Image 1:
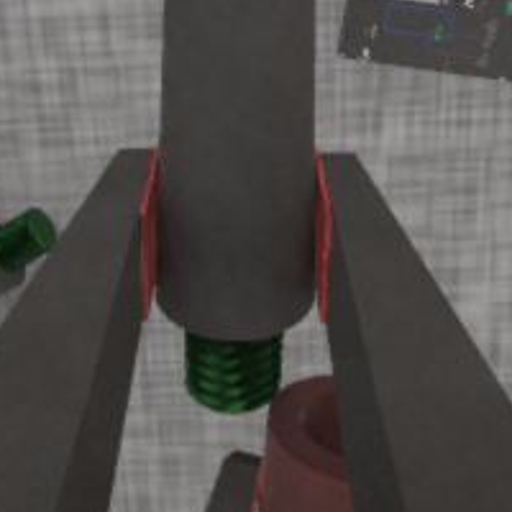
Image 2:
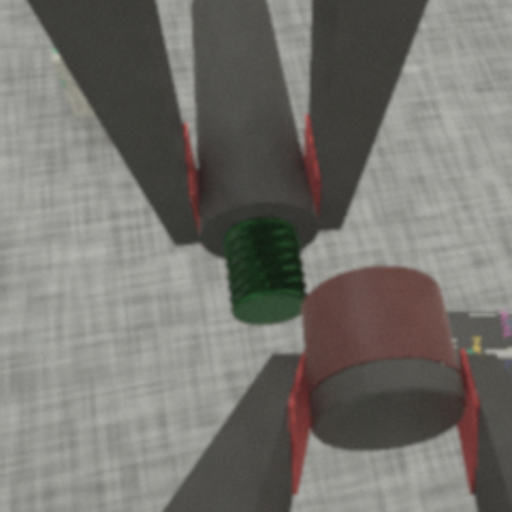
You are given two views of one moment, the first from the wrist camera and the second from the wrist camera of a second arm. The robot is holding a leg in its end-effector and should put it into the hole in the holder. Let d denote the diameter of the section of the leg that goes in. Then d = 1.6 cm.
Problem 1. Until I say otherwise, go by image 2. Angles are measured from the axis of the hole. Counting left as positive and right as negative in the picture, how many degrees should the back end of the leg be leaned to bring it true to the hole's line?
-3°
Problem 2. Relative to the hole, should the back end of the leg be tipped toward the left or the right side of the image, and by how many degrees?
Toward the right side, 3 degrees
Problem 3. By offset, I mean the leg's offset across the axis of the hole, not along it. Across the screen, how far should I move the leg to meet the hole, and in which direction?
19.9 mm to the right
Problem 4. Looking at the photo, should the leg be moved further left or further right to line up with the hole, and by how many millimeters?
Further right, 19.9 mm
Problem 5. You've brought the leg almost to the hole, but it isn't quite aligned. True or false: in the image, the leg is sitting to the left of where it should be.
True
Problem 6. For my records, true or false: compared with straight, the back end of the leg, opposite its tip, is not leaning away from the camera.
True
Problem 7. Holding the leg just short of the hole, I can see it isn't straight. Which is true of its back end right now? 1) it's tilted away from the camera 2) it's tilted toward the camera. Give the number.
2
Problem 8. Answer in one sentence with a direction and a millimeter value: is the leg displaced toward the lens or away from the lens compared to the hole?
It is displaced 2.7 mm away from the lens.
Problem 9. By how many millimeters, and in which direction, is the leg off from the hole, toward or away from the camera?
2.7 mm away from the camera
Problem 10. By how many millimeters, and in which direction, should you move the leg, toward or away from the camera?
2.7 mm toward the camera
